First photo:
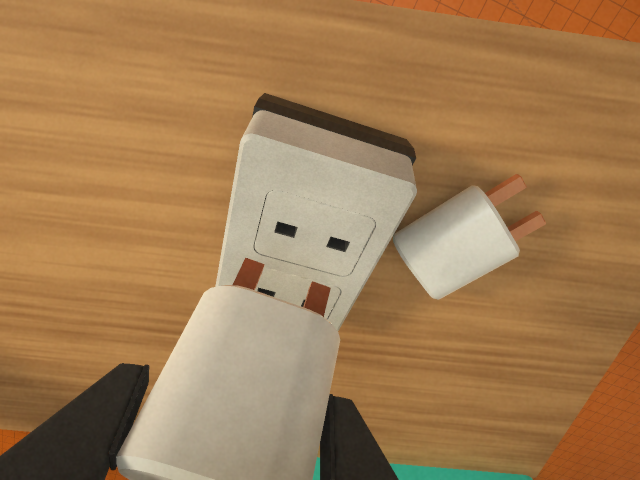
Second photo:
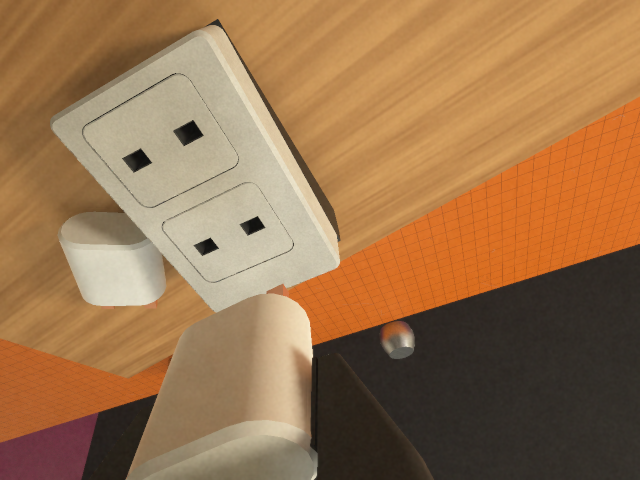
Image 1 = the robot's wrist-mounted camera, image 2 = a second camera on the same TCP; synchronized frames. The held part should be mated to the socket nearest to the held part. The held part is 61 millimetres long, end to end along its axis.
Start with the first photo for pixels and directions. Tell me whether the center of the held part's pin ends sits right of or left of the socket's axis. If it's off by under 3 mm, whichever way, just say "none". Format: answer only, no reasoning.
Left
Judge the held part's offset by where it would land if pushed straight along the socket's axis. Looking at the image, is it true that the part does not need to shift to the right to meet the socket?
No
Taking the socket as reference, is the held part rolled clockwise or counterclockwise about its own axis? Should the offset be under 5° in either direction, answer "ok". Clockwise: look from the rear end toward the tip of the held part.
ok
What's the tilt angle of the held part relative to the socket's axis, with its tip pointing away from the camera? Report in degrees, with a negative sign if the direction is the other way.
-5
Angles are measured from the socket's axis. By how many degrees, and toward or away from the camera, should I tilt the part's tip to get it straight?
5 degrees, away from the camera.
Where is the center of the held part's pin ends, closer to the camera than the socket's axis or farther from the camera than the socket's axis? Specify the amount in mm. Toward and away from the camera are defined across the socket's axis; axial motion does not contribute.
11.4 mm closer
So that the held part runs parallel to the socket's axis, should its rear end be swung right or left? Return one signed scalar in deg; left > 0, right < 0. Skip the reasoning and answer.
-7
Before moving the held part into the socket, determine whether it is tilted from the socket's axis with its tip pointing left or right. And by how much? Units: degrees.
7° right
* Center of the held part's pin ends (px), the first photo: (287, 275)
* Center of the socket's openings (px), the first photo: (312, 237)
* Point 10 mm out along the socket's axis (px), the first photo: (309, 254)
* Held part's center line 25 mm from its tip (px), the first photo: (262, 344)
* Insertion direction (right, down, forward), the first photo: [0.08, -0.65, 0.75]
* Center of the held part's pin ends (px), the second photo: (249, 304)
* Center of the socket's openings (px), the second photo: (229, 236)
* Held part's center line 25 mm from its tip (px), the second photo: (241, 356)
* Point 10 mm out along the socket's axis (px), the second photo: (224, 250)
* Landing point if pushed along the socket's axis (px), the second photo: (259, 248)
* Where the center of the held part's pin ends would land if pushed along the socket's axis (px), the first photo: (300, 212)
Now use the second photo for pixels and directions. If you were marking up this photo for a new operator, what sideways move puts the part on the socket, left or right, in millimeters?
Left, 12.8 mm
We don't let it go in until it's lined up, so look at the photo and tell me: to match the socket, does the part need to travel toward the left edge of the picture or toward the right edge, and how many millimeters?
Toward the left edge, 12.8 mm
